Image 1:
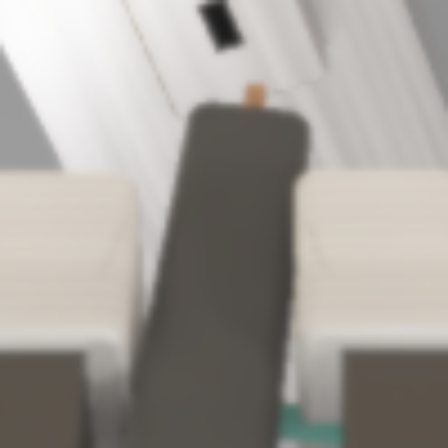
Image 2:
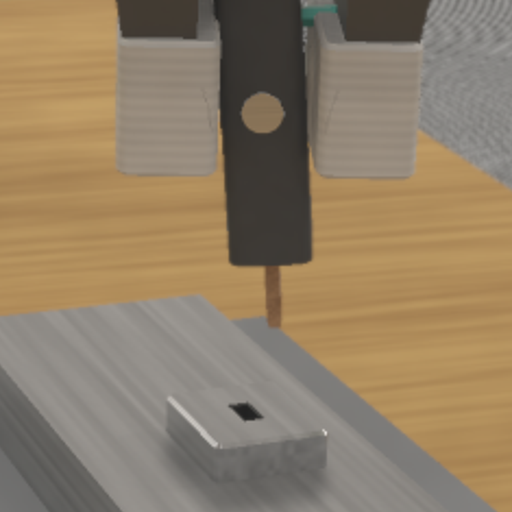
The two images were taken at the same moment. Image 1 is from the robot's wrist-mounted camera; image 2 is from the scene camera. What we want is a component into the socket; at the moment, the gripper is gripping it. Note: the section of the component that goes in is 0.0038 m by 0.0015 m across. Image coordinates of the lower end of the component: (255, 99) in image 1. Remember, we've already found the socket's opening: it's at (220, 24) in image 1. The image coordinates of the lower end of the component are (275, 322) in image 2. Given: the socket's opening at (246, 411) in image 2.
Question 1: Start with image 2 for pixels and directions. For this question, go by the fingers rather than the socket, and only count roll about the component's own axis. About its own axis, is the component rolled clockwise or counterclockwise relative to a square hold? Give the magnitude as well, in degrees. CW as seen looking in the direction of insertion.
clockwise, 5°
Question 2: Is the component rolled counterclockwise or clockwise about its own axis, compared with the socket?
clockwise
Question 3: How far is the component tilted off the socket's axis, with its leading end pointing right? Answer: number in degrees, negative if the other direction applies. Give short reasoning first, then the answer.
Leading end at (275, 322)
30 mm back along its center line: (261, 46)
If it were straight, that would be at (285, 46)
The difference has a component of 24.4 px left
At about 9.81 px/mm, that's 24.4 / 9.81 = 2.5 mm
Its back end leans asin(2.5 / 30) = 5° that way, so its leading end points right
So: 5
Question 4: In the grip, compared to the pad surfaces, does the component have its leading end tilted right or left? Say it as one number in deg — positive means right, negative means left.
5
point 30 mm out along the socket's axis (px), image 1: (212, 269)
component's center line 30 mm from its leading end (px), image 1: (213, 377)
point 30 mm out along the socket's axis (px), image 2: (255, 141)
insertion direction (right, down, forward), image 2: [-0.03, 0.96, 0.28]
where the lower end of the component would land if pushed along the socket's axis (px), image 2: (271, 412)
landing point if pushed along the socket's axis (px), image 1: (256, 26)
